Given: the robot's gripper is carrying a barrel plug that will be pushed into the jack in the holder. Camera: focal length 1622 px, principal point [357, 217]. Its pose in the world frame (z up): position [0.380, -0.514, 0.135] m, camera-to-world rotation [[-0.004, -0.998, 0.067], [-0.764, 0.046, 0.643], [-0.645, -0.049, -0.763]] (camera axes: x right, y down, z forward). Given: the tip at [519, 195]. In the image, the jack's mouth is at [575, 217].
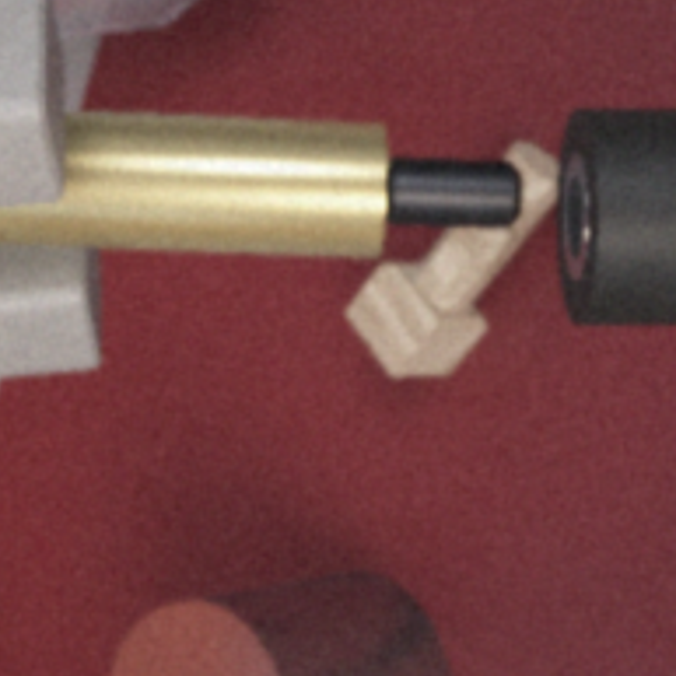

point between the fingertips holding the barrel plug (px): [76, 183]
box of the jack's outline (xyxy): [567, 174, 584, 259]
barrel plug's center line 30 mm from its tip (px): [140, 181]
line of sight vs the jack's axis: 79 degrees
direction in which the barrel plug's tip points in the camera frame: [1.00, 0.04, 0.04]
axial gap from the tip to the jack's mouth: 1.7 mm
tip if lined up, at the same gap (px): [552, 217]
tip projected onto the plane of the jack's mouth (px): [540, 195]
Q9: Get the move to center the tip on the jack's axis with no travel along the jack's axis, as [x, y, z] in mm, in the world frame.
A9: [-2.7, -9.9, 10.4]
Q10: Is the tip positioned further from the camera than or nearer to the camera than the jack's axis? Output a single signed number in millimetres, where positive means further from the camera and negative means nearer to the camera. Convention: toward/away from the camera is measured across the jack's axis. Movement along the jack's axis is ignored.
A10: 14.5
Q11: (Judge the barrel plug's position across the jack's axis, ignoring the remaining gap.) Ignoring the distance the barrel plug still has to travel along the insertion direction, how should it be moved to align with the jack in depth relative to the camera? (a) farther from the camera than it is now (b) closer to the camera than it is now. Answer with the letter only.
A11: b
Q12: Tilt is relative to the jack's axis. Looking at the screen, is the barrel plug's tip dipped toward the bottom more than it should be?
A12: Yes
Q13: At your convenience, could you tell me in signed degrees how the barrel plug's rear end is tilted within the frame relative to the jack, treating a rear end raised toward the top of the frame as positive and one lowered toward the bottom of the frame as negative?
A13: +2°
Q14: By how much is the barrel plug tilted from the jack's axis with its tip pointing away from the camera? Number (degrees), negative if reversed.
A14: -1
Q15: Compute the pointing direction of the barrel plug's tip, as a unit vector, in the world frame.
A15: [-0.04, -0.73, -0.68]
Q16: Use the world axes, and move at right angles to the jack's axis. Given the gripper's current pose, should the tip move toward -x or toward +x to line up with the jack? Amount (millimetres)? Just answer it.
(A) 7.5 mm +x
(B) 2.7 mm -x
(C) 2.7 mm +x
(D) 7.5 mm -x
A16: B
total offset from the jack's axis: 14.6 mm
